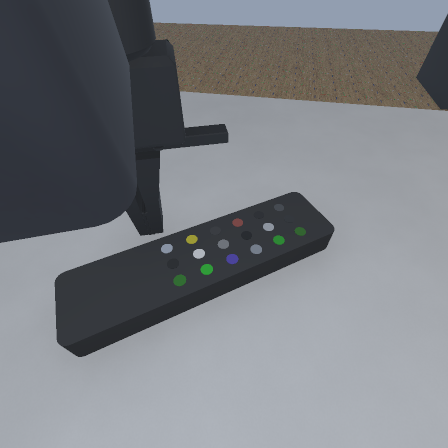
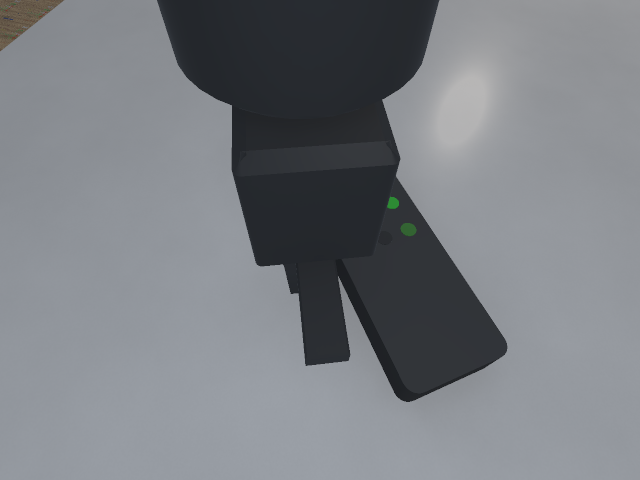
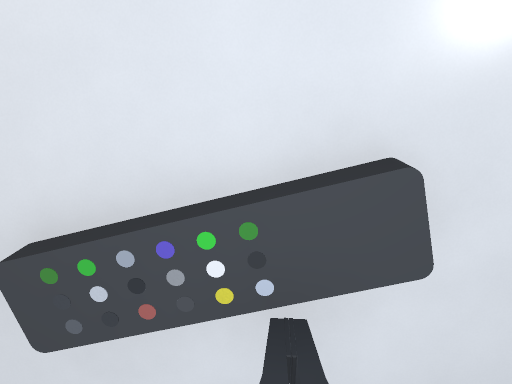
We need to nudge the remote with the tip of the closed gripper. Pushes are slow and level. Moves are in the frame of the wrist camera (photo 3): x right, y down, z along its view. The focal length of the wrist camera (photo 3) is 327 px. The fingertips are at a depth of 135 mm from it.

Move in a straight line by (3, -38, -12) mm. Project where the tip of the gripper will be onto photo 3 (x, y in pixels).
(297, 245)

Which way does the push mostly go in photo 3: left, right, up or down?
up

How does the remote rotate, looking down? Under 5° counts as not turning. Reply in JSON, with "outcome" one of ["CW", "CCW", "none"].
{"outcome": "CCW"}
